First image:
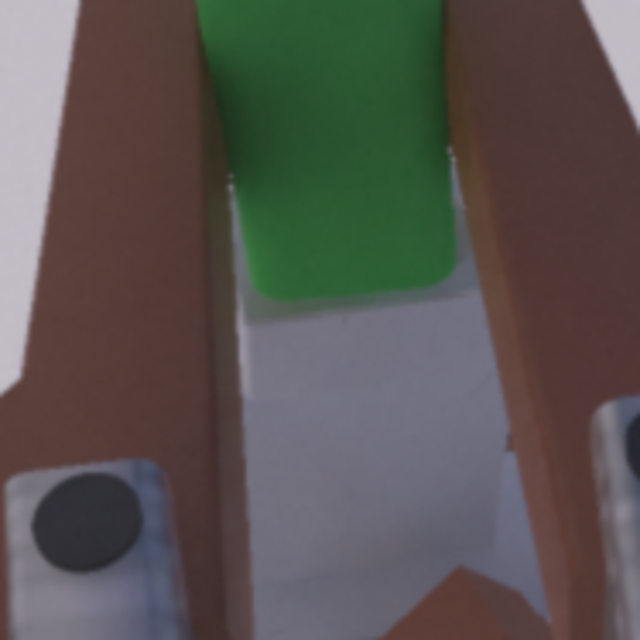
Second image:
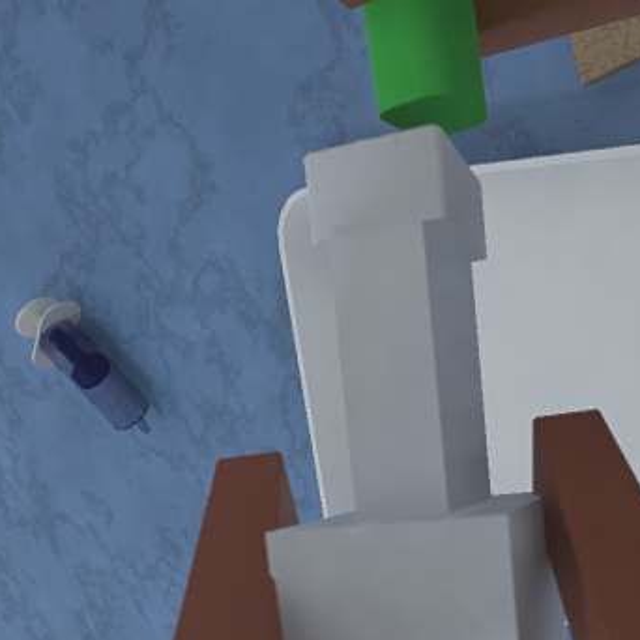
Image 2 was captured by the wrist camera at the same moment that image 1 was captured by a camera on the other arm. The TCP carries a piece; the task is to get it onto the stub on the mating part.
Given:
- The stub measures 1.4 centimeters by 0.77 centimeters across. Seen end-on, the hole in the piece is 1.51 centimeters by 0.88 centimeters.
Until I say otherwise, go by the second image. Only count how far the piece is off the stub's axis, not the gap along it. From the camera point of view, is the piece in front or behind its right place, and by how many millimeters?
Behind, 3 mm

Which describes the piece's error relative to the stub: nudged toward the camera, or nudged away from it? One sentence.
It's nudged away from the camera.

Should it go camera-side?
Yes.

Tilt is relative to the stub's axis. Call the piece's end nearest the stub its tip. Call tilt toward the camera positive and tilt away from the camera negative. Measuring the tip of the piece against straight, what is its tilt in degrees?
-5°

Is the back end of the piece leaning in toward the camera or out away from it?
toward

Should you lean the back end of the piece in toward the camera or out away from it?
away

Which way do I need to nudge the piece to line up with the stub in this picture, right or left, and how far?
Right, 4 mm

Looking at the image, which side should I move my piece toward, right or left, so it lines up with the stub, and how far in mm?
Right, 4 mm

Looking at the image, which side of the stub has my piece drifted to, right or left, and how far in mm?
Left, 4 mm

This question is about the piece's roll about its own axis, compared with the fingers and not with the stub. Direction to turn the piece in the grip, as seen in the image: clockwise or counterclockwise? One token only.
clockwise

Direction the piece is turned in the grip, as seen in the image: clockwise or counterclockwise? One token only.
counterclockwise

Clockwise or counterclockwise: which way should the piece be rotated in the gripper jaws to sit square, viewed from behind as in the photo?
Clockwise

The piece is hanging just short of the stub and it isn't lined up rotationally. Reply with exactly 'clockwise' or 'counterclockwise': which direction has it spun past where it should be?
clockwise

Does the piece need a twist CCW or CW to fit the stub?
It needs a 9° twist CCW.

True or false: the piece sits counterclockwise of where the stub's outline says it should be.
False.

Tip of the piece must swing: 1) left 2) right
1

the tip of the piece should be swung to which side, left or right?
left
